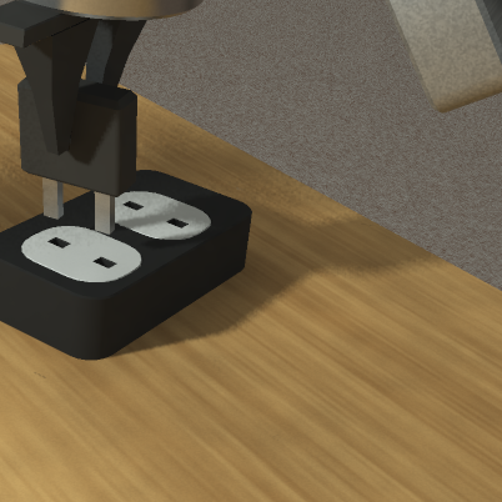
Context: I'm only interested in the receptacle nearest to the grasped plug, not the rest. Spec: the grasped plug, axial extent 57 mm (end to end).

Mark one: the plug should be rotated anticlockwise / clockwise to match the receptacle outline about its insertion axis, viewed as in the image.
clockwise

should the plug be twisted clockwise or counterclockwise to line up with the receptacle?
clockwise

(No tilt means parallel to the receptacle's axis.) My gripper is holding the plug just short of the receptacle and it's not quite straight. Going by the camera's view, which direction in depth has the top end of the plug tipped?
Toward the camera

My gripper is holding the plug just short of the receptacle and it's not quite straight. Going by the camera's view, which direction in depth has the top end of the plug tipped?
Toward the camera

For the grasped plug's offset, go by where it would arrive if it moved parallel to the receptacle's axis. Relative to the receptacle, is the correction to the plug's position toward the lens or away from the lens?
Toward the lens

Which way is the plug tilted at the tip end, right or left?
Right

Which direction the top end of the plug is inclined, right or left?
It is inclined to the left.

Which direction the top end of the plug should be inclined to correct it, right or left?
It should be inclined to the right.

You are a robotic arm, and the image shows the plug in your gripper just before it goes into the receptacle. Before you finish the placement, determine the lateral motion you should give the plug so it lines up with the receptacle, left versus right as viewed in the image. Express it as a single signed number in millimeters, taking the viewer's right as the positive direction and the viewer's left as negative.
+1.8 mm

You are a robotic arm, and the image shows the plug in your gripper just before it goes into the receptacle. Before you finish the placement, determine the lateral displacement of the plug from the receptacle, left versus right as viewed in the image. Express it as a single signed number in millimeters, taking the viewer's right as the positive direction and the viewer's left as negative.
-1.8 mm

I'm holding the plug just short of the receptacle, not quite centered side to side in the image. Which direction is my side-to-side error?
Leftward.
